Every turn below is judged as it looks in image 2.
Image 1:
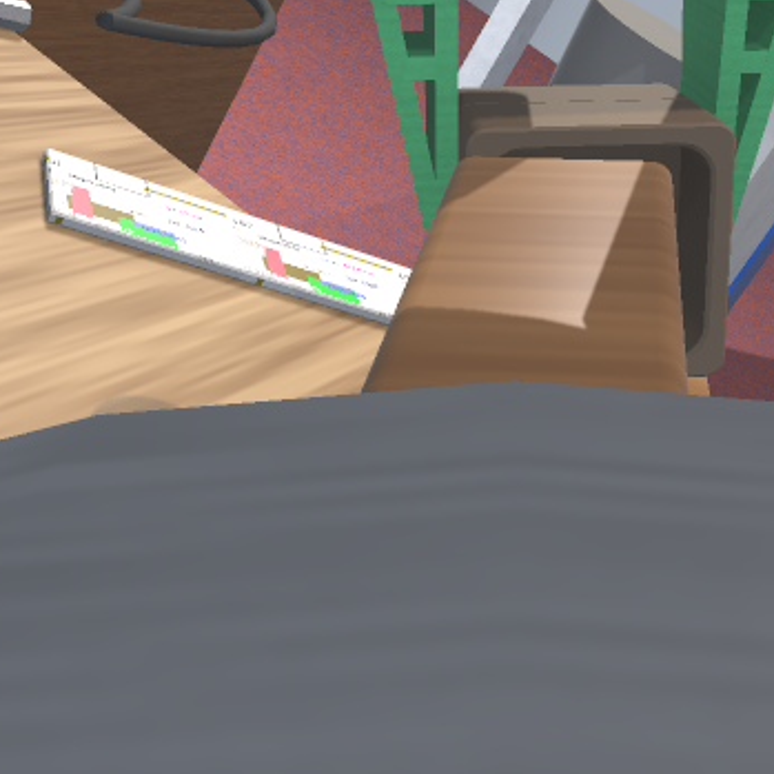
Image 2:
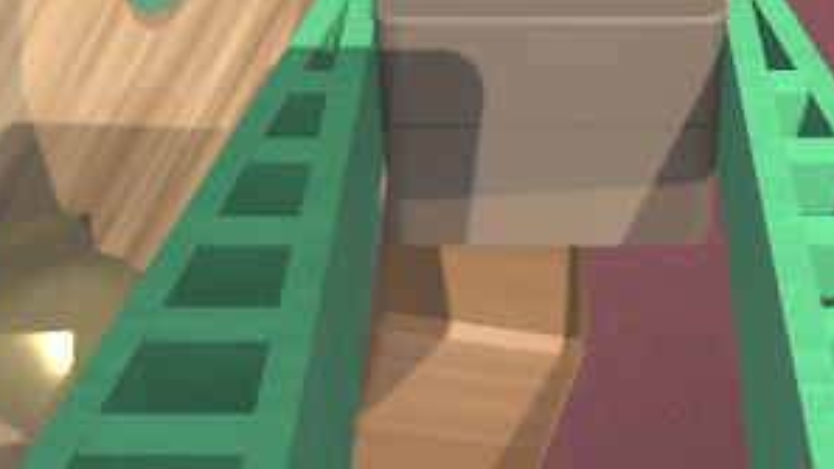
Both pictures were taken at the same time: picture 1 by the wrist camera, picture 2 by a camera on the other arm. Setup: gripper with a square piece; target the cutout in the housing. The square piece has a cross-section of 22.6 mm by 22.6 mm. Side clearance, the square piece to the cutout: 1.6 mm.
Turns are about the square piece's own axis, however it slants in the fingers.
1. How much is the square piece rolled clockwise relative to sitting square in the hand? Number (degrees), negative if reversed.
0
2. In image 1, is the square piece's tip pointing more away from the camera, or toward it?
away
